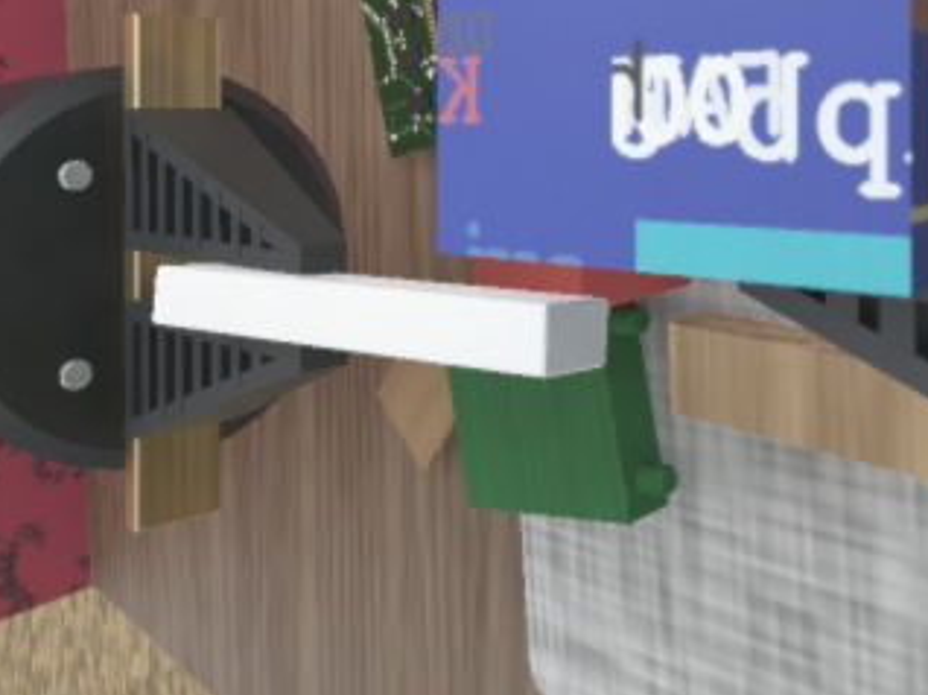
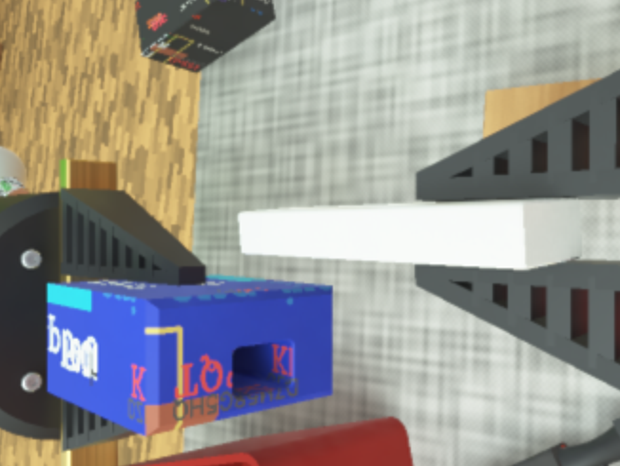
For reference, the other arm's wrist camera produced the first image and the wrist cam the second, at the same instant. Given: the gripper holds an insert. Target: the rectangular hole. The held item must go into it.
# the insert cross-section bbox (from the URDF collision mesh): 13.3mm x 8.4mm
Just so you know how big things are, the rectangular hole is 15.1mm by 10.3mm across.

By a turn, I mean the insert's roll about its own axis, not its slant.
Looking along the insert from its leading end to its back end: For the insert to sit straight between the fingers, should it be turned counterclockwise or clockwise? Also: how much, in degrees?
5 deg counterclockwise

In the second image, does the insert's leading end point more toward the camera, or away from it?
Away

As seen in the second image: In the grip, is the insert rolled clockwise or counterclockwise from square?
Counterclockwise
